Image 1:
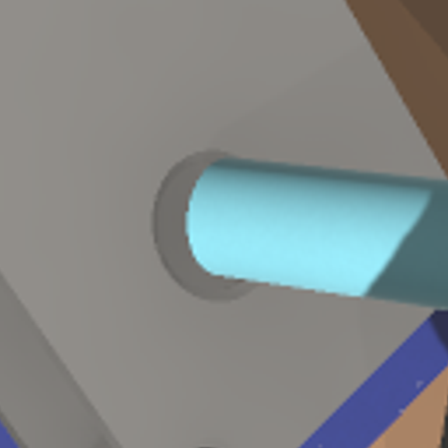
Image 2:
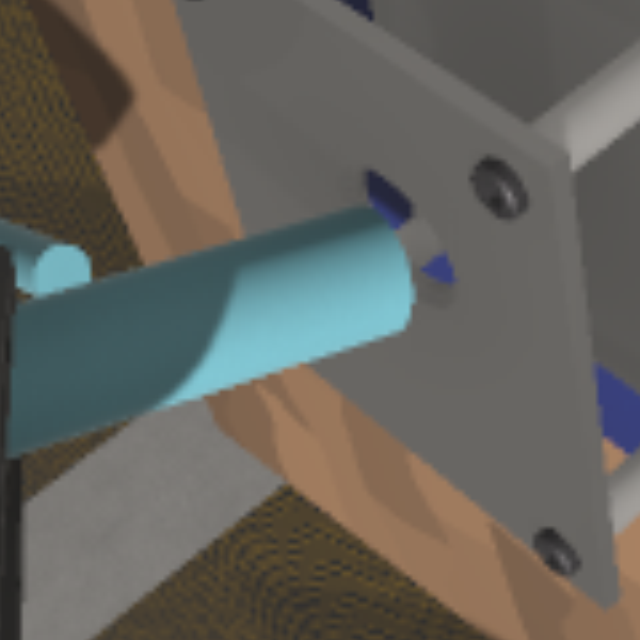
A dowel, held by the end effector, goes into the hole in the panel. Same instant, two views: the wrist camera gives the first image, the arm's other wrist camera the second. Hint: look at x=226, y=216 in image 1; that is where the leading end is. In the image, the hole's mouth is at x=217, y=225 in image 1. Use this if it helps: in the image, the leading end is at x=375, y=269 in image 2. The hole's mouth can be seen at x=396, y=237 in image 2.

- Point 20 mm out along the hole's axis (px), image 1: x=334, y=208
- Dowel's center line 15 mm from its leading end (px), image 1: x=347, y=232
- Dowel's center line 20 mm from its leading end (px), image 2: x=175, y=330
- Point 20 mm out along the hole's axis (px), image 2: x=224, y=370
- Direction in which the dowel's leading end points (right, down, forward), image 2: [0.84, -0.28, 0.47]
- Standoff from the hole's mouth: 3.2 mm
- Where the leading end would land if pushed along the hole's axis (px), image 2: x=402, y=248
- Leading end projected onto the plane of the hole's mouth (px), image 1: x=208, y=219
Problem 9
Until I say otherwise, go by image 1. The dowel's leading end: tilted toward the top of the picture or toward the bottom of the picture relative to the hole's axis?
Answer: Up
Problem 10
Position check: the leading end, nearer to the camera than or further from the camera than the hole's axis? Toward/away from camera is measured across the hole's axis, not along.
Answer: Nearer
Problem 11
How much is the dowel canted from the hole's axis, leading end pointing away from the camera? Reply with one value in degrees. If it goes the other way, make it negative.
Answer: -16
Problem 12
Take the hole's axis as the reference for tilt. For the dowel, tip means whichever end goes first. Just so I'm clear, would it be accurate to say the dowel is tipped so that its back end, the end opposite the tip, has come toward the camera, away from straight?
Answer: No
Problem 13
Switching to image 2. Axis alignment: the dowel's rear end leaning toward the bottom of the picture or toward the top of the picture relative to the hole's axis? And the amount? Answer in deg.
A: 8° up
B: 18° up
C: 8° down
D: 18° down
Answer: B
